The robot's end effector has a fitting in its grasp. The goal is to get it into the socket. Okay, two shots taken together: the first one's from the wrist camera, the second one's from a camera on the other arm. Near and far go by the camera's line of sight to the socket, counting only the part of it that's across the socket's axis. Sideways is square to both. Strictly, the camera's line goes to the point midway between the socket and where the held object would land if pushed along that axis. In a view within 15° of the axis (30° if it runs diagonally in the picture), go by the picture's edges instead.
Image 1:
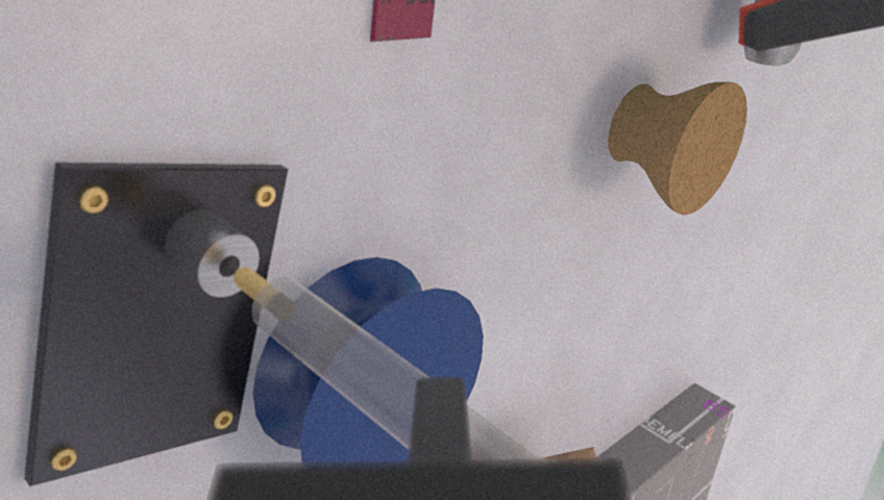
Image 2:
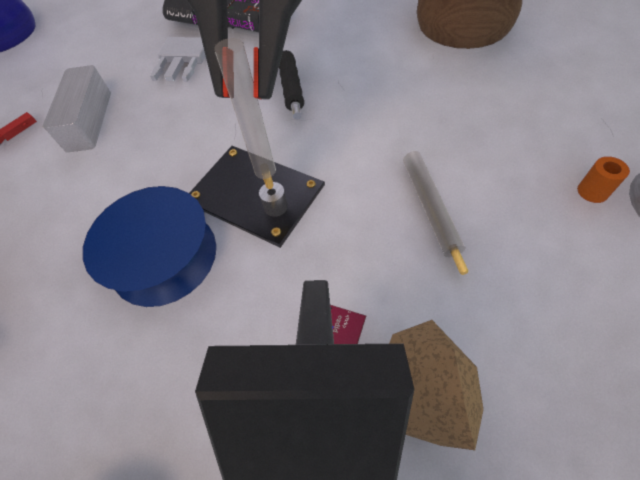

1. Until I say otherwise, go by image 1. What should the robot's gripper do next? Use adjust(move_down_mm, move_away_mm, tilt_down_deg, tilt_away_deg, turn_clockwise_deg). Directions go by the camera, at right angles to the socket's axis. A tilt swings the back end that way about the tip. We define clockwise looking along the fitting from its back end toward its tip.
adjust(0.0, 0.0, 0, 0, 0)
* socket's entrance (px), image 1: [229, 266]
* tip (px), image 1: [241, 275]
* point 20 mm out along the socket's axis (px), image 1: [290, 313]
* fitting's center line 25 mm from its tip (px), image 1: [322, 338]
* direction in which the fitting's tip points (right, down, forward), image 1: [-0.69, -0.39, 0.61]
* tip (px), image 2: [270, 186]
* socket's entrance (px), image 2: [271, 191]
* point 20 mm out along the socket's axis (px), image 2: [263, 164]
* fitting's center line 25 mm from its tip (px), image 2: [259, 150]
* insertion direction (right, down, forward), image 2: [0.09, 0.52, 0.85]
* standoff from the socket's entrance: 4 mm
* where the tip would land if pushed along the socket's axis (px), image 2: [271, 191]
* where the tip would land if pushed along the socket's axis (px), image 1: [229, 266]
